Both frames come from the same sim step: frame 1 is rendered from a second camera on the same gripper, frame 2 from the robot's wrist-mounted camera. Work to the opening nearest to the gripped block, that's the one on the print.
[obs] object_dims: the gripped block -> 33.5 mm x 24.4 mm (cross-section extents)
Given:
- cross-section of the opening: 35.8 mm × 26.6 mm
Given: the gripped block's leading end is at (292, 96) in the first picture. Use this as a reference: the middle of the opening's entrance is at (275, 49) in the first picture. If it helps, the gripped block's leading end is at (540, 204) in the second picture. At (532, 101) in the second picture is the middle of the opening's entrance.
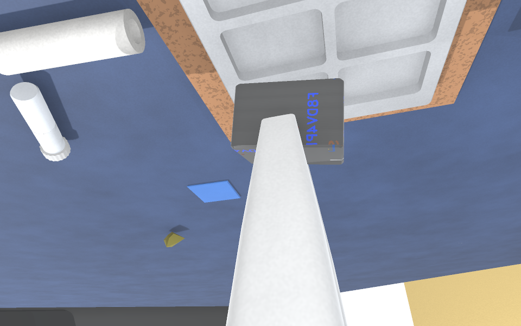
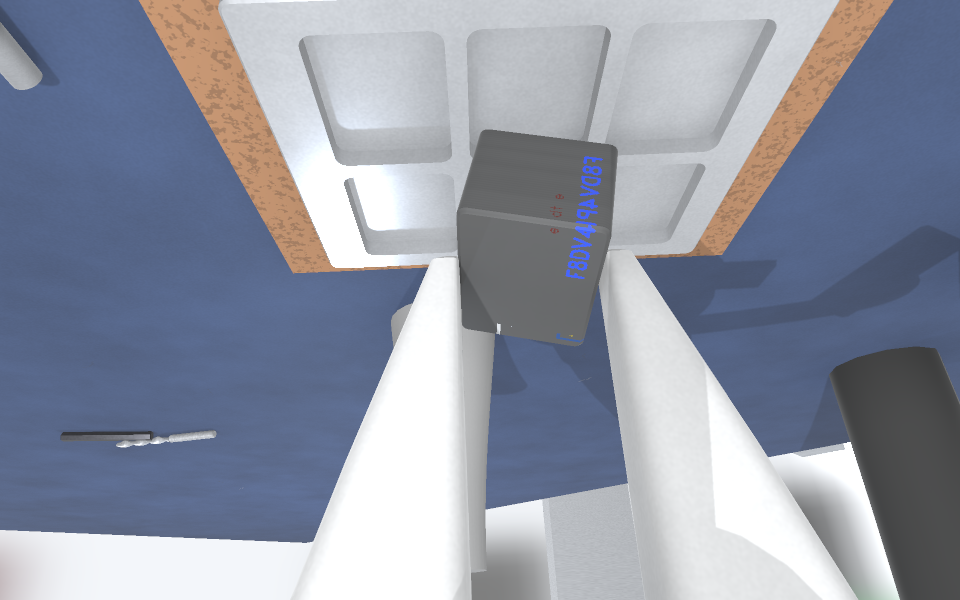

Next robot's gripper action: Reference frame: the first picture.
Swing the gripped block's back end 8° right and 14° toward the camera, pivoting on its leading end. Move the gripped block 4.2 mm left. Then guide it straight in.
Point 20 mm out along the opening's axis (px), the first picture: (279, 91)
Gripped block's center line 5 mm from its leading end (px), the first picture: (292, 110)
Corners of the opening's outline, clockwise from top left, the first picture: (217, 32), (321, 7), (326, 64), (240, 82)
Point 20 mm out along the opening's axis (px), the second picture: (541, 178)
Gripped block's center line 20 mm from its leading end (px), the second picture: (526, 283)
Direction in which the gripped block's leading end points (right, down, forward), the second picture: [0.19, -0.79, 0.59]
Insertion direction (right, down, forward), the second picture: [-0.05, -0.89, 0.46]
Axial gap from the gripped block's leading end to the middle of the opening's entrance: 22.9 mm
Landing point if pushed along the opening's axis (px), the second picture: (530, 116)
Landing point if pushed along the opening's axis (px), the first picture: (287, 46)
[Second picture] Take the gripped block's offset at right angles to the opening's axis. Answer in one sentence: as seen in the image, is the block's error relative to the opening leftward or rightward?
Its error is leftward.
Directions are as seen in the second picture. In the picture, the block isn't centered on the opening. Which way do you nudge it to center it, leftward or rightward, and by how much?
Rightward, 0.8 mm
